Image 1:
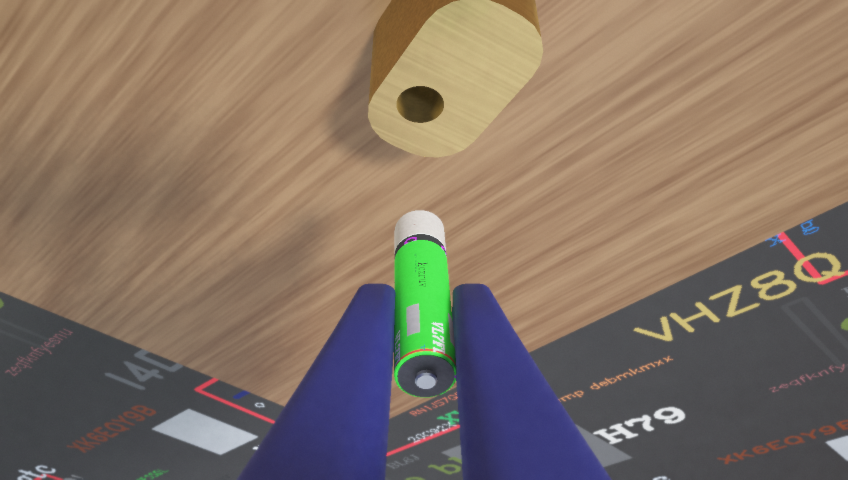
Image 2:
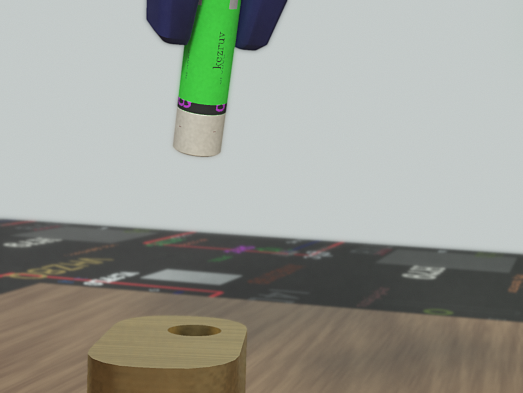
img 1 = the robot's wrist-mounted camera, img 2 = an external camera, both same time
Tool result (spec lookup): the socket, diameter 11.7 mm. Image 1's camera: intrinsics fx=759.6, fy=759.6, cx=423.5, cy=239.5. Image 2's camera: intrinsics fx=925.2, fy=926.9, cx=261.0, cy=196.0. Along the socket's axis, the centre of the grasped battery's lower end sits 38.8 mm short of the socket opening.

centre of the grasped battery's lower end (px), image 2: [196, 150]
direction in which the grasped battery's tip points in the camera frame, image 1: [-0.03, -0.56, 0.83]
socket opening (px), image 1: [420, 104]
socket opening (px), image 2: [194, 330]
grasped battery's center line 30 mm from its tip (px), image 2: [213, 10]
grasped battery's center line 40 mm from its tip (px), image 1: [425, 359]
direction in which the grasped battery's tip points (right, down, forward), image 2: [-0.14, 0.93, 0.33]
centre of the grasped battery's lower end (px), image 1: [419, 230]
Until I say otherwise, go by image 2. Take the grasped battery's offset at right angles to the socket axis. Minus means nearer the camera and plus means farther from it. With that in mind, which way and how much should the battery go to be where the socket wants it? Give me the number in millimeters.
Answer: -1 mm
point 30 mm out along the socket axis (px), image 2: [198, 191]
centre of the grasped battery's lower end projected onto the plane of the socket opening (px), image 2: [192, 328]
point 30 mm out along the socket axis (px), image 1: [419, 195]
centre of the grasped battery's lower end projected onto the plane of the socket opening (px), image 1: [419, 109]
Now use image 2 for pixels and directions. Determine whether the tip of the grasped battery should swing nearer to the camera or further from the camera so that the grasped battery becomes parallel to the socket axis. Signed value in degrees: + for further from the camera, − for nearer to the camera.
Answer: -16
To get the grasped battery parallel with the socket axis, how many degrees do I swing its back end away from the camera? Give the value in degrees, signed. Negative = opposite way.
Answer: 16
